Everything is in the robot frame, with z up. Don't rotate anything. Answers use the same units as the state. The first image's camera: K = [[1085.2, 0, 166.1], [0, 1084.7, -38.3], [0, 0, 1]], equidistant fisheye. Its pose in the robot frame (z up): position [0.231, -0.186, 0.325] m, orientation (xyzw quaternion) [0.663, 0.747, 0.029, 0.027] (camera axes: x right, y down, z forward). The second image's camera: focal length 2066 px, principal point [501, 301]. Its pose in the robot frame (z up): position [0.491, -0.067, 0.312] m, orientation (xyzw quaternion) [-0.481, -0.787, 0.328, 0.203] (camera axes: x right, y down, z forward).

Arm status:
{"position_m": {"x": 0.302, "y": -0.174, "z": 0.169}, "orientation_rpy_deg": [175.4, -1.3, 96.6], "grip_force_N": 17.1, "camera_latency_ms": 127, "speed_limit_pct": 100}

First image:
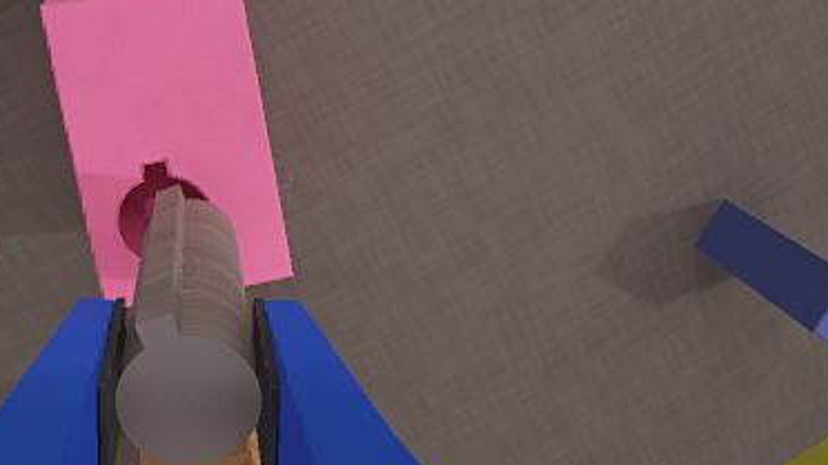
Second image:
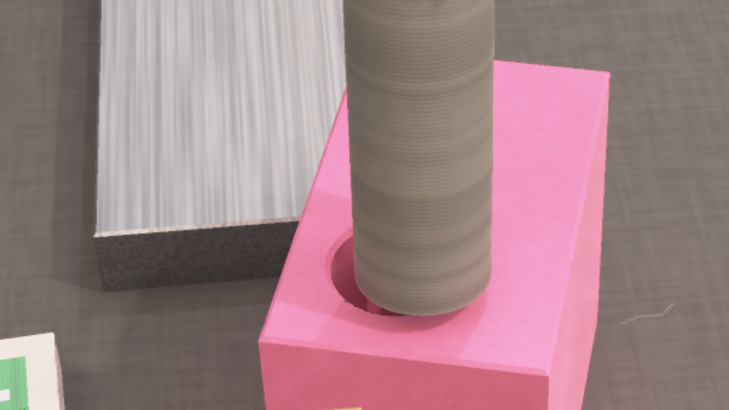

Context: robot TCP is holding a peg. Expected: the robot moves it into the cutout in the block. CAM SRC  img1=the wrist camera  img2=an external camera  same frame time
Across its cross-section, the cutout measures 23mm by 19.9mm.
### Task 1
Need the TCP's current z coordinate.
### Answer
0.169
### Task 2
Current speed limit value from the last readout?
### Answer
100%
